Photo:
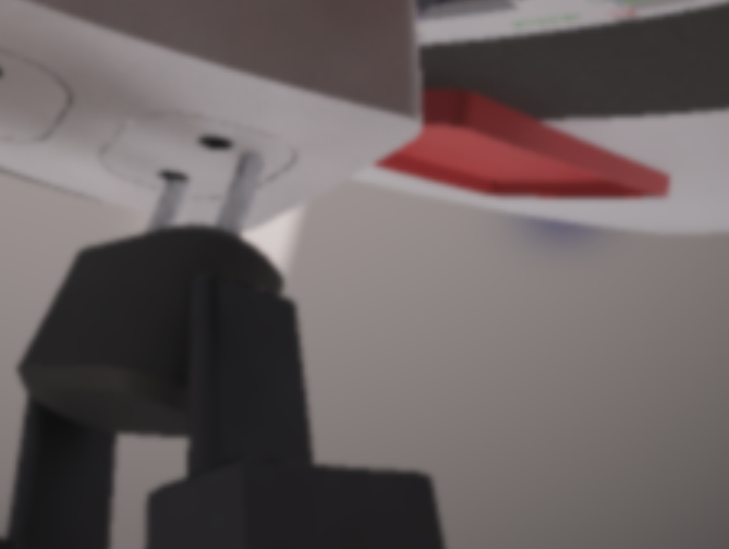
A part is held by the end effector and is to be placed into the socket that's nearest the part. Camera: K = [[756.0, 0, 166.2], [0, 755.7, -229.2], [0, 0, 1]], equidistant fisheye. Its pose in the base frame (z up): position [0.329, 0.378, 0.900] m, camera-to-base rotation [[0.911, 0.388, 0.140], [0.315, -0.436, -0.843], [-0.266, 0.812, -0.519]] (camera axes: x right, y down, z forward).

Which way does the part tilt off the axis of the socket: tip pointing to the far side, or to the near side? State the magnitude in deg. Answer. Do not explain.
Far side, 11.1 degrees
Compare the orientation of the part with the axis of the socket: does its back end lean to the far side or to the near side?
Near side
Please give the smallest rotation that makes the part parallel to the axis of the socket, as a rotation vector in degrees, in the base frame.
[6, 13, -5]
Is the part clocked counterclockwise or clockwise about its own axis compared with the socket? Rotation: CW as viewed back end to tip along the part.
Clockwise
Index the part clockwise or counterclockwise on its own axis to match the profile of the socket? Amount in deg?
Counterclockwise, 17.5 degrees
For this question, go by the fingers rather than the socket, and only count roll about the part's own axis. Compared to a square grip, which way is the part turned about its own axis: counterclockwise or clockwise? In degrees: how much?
Clockwise, 10.1 degrees
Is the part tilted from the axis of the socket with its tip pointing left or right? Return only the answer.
Right
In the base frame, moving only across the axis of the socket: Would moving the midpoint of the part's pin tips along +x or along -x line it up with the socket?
-x
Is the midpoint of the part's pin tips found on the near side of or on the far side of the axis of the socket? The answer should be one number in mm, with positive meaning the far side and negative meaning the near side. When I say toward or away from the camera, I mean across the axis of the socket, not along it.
1
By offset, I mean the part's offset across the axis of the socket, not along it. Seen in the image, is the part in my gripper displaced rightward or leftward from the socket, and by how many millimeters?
Rightward, 4 mm
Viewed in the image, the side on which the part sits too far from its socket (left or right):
Right
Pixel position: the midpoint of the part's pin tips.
(214, 172)
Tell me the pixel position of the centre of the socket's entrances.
(193, 161)
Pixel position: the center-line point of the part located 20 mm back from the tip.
(175, 269)
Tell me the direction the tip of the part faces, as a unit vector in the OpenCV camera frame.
[0.33, -0.42, 0.84]
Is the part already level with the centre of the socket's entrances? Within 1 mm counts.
Yes
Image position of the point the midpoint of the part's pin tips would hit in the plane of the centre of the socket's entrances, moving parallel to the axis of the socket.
(214, 167)
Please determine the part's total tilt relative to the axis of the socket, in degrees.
15.2 degrees
